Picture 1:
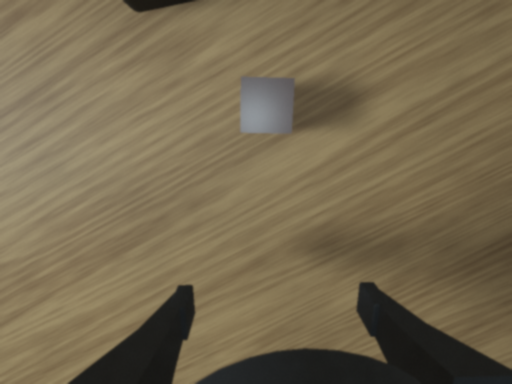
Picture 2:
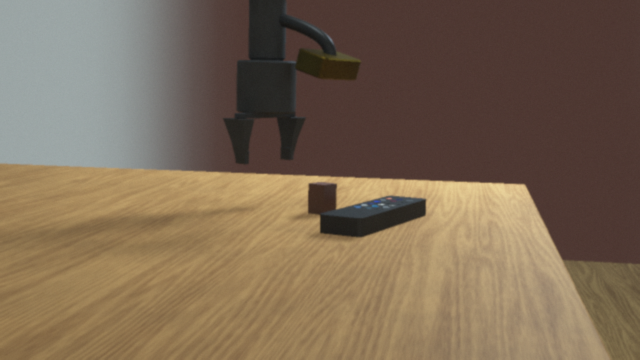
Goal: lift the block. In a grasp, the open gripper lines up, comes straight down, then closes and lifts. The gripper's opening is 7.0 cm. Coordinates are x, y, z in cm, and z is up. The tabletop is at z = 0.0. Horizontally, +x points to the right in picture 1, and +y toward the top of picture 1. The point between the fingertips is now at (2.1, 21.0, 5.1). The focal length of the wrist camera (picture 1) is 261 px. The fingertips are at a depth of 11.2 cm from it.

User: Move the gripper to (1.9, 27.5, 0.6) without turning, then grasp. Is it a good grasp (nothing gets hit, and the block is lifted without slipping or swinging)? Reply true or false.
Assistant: true
